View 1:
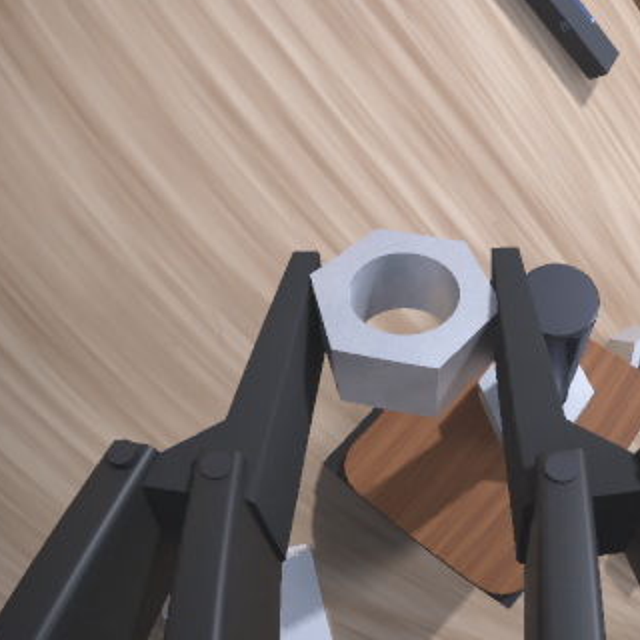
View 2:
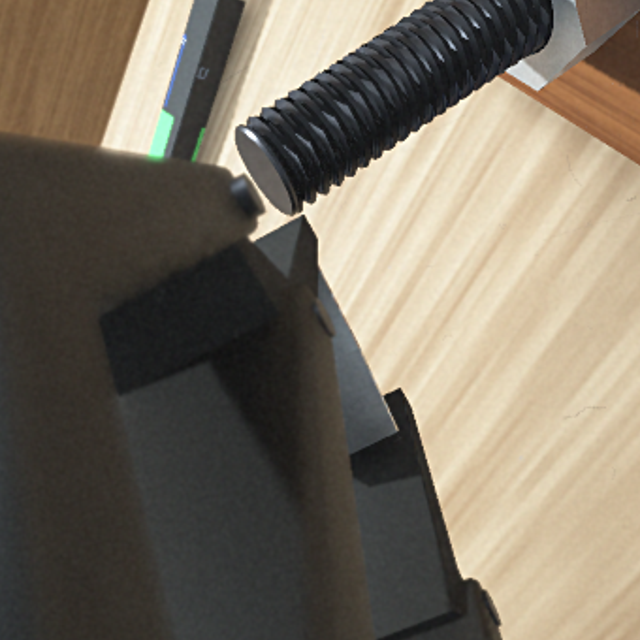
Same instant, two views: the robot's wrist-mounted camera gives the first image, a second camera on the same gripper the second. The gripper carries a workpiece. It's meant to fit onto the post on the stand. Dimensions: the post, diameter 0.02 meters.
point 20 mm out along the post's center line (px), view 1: (568, 252)
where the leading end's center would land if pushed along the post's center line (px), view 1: (407, 354)
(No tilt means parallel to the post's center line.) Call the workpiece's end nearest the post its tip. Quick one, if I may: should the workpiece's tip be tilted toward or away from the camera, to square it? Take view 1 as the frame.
Away
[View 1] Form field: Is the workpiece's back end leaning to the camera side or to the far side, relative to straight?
The back end leans 15° to the far side.
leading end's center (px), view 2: (355, 344)
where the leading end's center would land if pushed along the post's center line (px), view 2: (375, 328)
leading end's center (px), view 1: (404, 346)
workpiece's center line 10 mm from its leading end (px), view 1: (404, 315)
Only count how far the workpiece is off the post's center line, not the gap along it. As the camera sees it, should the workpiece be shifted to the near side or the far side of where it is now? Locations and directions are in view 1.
the far side
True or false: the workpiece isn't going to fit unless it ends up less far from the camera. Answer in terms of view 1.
False
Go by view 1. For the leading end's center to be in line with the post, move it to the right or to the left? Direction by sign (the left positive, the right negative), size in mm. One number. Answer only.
-33
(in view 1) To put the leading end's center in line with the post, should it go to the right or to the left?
right
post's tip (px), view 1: (558, 298)
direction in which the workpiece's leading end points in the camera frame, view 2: [0.90, -0.43, -0.03]
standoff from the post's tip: 5 mm
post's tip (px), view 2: (262, 173)
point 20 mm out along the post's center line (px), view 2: (173, 233)
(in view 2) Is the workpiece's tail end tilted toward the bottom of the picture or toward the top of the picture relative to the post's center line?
up
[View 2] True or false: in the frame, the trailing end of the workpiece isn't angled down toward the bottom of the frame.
True
